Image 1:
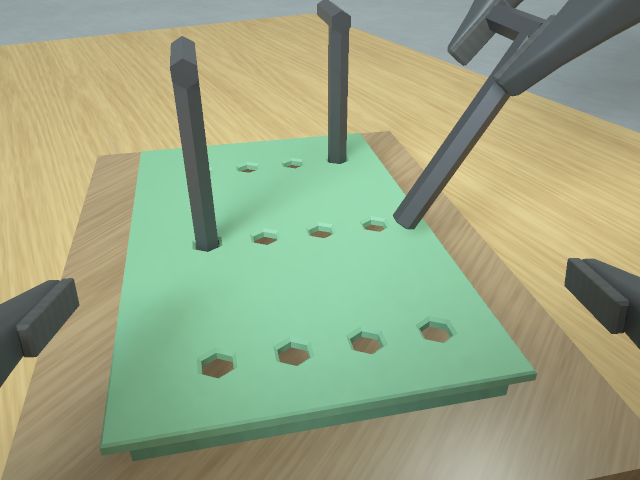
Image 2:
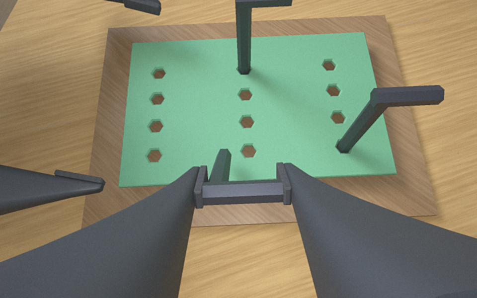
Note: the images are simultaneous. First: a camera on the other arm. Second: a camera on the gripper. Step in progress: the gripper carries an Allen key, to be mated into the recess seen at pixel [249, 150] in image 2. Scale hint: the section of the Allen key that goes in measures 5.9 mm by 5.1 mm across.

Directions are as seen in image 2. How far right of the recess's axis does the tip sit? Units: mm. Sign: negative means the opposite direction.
-10.3
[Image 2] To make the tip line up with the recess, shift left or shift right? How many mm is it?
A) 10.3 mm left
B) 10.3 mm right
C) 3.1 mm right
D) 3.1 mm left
B
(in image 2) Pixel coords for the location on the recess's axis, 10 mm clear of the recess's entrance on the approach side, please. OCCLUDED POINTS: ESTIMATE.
(249, 141)
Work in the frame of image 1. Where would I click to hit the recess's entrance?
(374, 223)
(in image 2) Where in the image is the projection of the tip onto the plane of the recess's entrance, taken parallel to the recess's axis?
(225, 159)
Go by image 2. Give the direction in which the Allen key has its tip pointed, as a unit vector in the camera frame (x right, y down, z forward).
[-0.01, -0.18, 0.98]
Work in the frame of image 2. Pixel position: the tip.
(224, 154)
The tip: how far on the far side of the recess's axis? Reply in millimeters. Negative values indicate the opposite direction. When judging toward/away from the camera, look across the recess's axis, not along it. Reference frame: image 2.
-2.9
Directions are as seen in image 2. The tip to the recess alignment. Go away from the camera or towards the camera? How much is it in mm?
Away, 2.9 mm
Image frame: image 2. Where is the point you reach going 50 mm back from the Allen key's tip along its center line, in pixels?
(214, 196)
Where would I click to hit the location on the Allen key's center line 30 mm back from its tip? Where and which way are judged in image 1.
(482, 110)
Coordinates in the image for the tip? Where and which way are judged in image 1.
(402, 223)
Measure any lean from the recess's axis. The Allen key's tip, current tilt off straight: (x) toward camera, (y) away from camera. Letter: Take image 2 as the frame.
y
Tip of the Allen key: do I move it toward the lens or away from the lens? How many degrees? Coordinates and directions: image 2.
Toward the lens, 31.4°
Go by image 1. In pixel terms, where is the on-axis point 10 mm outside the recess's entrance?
(376, 187)
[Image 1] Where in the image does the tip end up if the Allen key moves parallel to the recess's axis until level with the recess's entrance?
(400, 243)
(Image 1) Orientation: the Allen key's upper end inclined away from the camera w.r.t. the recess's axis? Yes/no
Yes
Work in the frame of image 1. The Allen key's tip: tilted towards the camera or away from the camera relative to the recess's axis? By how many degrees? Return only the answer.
Towards, 11.7°
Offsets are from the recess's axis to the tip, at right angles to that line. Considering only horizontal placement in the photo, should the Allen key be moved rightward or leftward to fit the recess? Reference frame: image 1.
It should be moved leftward.
